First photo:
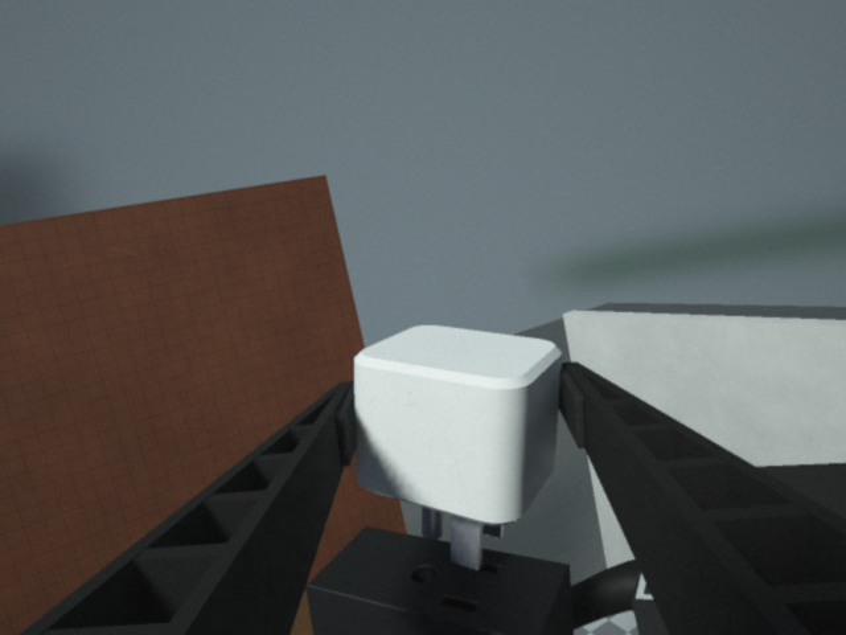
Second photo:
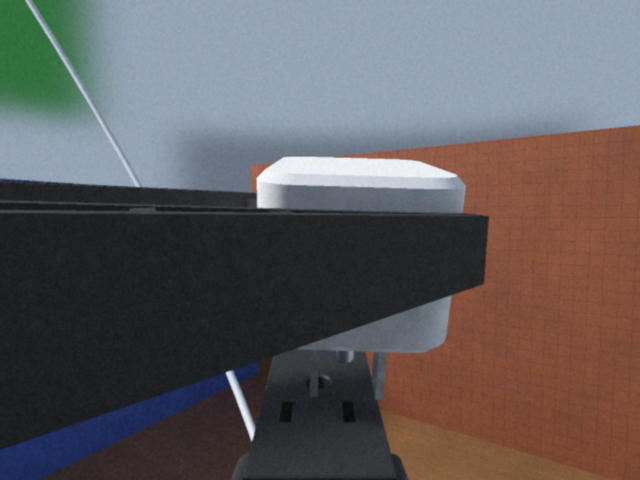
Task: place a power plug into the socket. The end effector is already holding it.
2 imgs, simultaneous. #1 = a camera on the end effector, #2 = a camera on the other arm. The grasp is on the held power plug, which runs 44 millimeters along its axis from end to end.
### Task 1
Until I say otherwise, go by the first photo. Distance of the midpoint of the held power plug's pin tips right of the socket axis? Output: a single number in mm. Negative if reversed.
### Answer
2.4
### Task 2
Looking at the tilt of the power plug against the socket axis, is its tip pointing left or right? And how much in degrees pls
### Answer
6° left
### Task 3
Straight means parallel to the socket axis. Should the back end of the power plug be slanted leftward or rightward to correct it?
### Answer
It should be slanted leftward.
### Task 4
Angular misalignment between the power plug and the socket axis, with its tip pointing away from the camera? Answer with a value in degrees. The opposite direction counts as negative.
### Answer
2
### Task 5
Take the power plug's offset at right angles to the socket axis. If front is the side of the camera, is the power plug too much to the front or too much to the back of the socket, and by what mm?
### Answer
Too much to the back, 5.2 mm.
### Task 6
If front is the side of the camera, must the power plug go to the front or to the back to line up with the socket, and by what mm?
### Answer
To the front, 5.2 mm.
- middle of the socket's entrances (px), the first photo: (448, 578)
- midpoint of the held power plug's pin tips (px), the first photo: (456, 542)
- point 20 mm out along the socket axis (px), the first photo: (439, 492)
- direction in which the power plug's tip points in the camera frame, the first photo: [-0.01, 0.97, 0.23]
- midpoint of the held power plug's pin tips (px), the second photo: (344, 374)
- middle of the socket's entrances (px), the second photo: (317, 395)
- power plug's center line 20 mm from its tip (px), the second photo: (348, 288)
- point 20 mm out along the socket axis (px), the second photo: (317, 307)
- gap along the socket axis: 5.0 mm
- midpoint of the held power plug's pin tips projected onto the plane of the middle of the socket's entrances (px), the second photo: (344, 395)
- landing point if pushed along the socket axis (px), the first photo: (458, 562)
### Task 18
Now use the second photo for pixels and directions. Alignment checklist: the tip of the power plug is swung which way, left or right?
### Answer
left
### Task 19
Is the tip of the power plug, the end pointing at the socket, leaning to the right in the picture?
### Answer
No
